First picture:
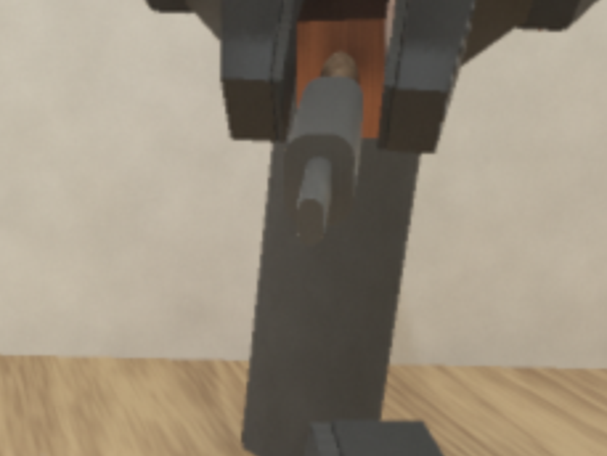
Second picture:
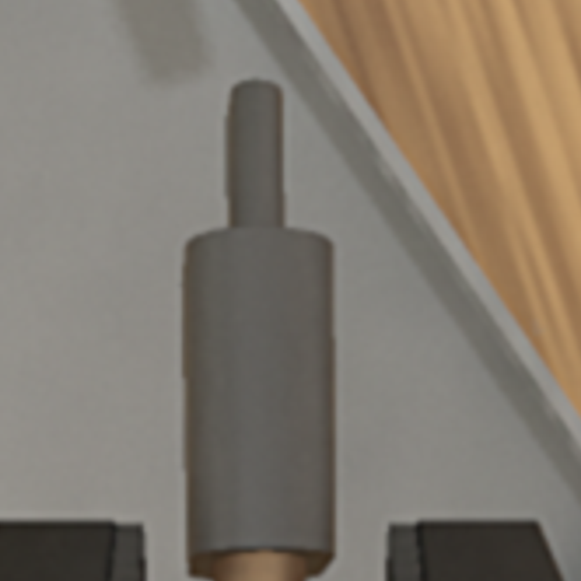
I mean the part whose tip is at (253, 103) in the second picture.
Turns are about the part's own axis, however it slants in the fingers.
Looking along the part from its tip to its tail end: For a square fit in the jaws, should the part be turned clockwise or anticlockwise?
clockwise
